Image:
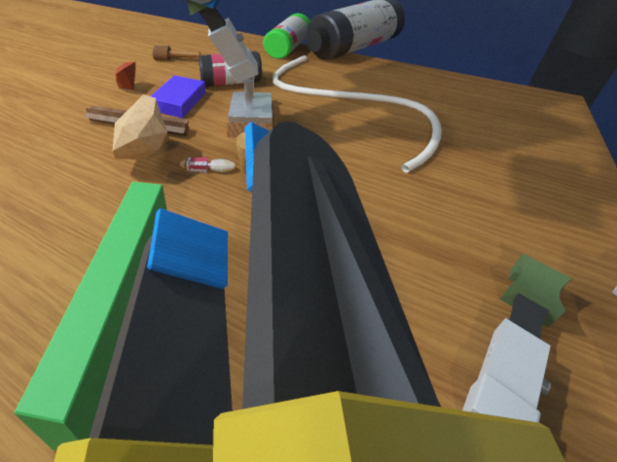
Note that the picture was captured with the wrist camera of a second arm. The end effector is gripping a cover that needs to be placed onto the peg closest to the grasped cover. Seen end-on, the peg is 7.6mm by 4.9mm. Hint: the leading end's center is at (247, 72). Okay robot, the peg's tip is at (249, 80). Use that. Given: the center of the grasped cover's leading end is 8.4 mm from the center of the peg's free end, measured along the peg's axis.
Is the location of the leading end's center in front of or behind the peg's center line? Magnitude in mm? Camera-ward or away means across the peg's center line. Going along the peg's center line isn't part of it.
Hard to tell from this view: probably between 13 mm in front and 3 mm in front. I'd look again from closer, or from another side.

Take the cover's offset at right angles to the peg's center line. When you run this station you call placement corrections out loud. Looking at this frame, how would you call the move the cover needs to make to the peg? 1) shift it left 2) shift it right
2

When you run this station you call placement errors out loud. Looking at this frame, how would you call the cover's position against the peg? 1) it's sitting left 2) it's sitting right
1

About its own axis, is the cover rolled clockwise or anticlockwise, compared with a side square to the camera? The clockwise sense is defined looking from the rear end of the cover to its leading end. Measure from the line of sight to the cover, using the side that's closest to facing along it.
Clockwise

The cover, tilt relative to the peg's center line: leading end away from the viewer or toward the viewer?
Away

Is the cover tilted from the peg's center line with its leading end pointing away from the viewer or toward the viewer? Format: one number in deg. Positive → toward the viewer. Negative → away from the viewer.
-19

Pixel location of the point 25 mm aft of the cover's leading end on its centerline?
(232, 49)

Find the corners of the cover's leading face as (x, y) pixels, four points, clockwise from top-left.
(236, 71), (257, 62), (258, 74), (237, 83)

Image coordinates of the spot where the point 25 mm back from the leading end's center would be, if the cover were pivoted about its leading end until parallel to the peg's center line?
(247, 42)

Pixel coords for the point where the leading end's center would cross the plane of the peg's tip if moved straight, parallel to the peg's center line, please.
(247, 82)

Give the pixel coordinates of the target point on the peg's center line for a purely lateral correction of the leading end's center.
(249, 70)
